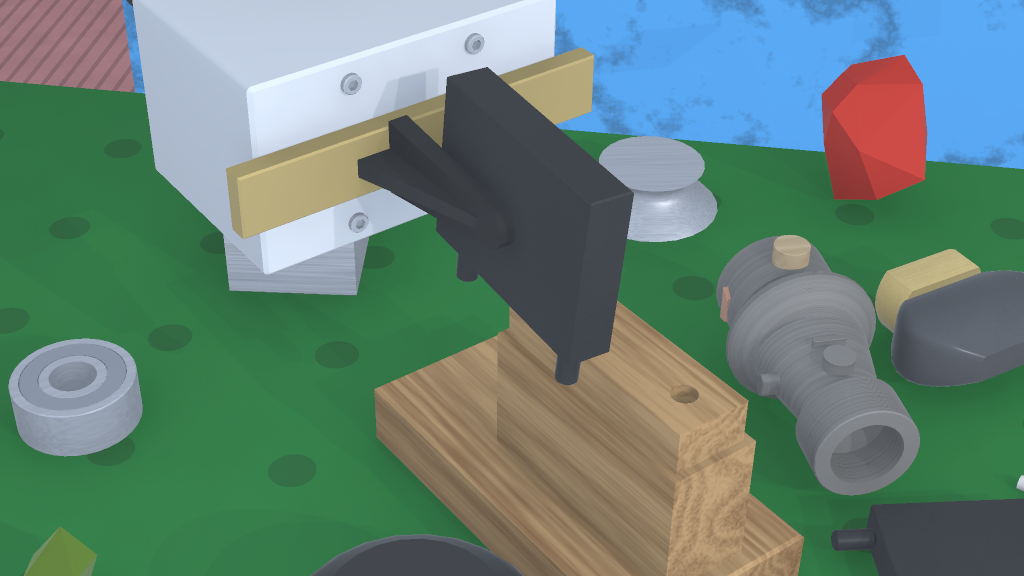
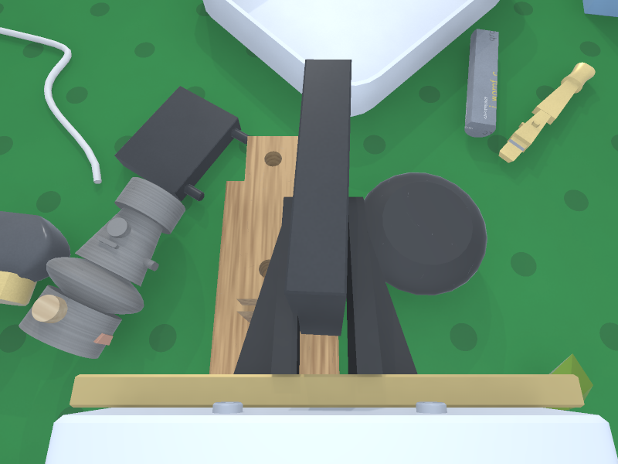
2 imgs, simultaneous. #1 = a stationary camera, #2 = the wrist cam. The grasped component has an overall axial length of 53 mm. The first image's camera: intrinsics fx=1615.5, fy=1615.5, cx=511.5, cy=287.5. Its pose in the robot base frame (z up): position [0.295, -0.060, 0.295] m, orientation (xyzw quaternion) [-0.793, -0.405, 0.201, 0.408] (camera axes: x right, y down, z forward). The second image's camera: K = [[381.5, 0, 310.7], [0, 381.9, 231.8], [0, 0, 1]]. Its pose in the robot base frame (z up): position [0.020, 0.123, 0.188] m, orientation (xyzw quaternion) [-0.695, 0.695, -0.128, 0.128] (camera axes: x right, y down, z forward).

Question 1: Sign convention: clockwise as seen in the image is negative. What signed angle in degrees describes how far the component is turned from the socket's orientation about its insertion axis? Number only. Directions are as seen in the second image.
-3.3

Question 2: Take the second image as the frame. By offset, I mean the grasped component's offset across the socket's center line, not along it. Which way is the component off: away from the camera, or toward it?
toward

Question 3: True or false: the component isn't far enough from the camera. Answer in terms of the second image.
True

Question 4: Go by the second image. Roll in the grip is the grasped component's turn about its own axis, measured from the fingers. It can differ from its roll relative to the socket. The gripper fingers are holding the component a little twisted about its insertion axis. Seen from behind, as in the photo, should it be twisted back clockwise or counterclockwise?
Counterclockwise

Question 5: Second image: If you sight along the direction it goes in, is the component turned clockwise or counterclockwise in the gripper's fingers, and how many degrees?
Clockwise, 3.4 degrees

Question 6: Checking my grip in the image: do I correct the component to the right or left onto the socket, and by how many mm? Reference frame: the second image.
Left, 17 mm

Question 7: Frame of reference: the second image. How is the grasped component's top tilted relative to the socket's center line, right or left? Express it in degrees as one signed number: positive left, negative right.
+2.3

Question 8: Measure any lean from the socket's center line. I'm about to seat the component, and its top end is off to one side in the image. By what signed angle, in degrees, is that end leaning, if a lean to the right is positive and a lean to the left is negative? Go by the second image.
-2.3°

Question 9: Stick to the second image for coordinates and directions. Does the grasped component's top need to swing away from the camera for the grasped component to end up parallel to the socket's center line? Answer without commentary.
no

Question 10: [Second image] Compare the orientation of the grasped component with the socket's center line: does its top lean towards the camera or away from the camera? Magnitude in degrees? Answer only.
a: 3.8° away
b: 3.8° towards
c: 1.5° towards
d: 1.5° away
a
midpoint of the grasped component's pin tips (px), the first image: [514, 326]
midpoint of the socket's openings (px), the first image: [624, 346]
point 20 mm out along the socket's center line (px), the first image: [628, 276]
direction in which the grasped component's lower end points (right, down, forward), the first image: [-0.09, 0.79, 0.60]
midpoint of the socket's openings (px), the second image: [271, 210]
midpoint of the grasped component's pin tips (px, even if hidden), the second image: [325, 253]
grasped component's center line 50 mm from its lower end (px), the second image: [323, 166]
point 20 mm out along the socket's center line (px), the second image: [264, 183]
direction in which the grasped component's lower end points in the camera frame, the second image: [0.05, 0.41, 0.91]
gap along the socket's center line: 4 mm
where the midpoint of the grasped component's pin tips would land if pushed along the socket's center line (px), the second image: [325, 257]
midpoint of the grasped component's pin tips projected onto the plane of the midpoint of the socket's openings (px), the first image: [514, 338]
